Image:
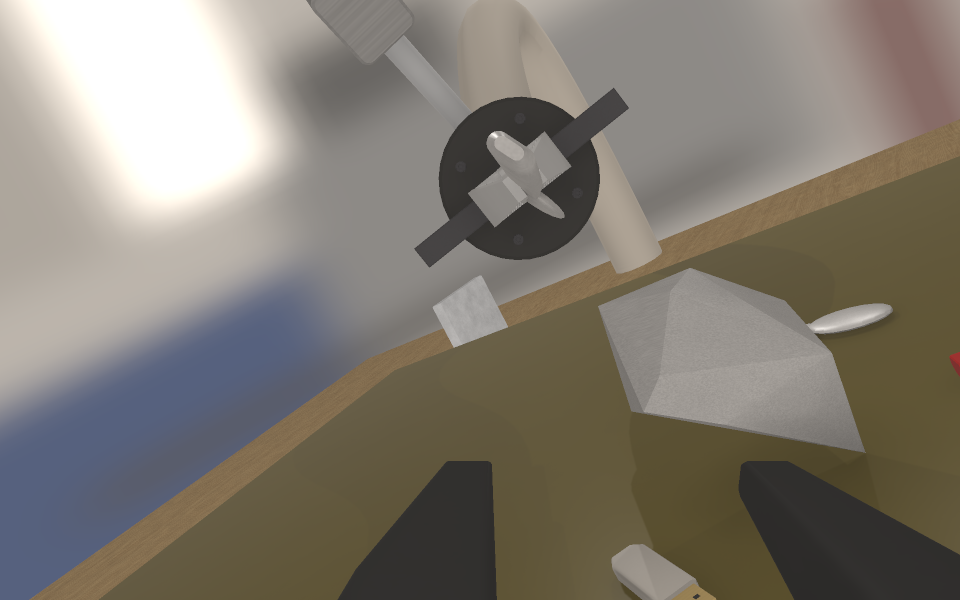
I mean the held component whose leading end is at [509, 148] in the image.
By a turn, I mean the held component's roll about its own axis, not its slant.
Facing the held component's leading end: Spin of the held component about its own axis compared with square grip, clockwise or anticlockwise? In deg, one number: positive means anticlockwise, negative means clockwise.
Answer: +18
